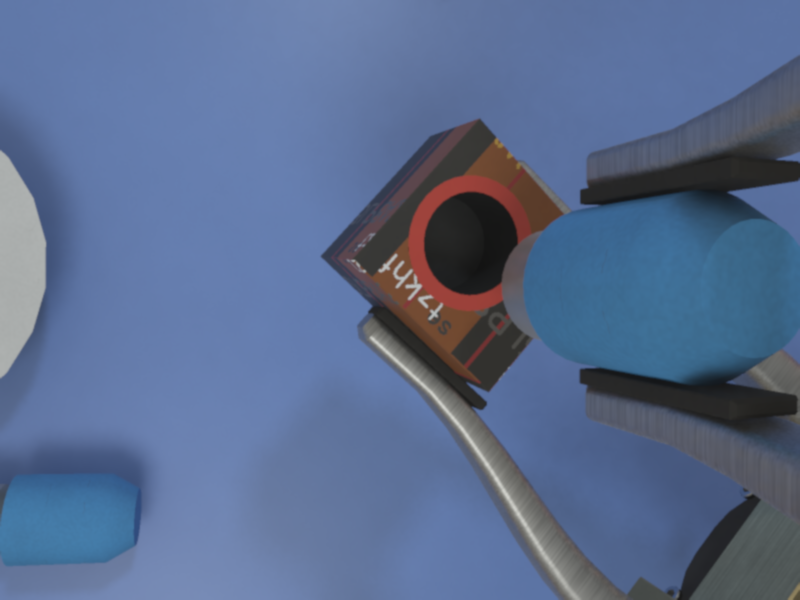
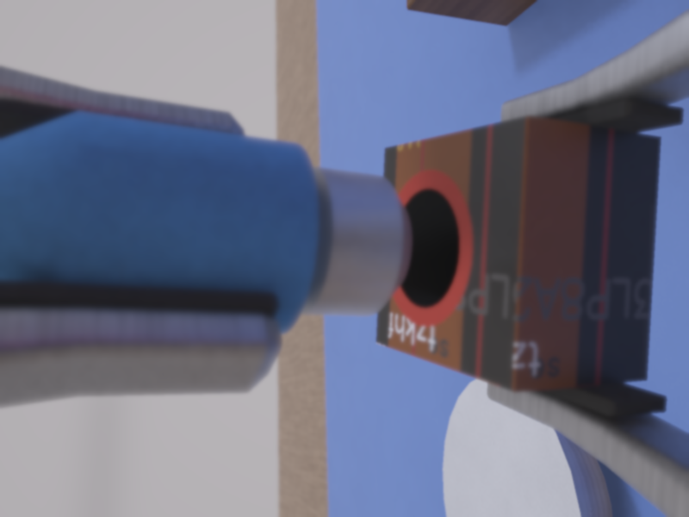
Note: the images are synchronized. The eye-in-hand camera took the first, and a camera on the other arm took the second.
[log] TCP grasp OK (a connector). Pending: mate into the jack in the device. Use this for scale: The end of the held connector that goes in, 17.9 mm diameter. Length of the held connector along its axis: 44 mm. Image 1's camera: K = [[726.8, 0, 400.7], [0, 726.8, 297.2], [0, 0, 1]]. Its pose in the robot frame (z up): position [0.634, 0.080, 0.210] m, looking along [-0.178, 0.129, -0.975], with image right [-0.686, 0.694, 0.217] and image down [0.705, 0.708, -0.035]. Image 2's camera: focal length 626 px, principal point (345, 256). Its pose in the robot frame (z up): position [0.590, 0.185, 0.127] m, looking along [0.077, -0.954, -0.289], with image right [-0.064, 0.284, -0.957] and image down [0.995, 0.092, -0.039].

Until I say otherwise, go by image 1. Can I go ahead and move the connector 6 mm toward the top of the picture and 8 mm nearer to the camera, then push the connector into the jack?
No. Swing the connector's tail end 3° toward the bottom of the picture, pivoting on its tip. Then make that move, and guide it straight in.
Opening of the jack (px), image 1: (471, 243)
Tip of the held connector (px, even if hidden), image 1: (543, 285)
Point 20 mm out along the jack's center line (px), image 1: (528, 244)
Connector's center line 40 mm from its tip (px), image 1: (726, 288)
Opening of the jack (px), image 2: (424, 248)
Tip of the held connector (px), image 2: (387, 247)
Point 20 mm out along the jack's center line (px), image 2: (301, 243)
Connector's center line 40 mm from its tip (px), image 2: (42, 218)
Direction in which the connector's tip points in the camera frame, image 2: [0.91, 0.07, 0.40]
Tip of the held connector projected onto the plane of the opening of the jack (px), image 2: (464, 249)
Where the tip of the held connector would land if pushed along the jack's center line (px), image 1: (508, 281)

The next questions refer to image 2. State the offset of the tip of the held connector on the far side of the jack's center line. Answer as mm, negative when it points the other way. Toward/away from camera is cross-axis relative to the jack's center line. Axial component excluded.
-10

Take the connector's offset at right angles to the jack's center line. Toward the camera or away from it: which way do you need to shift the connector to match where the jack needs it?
Away
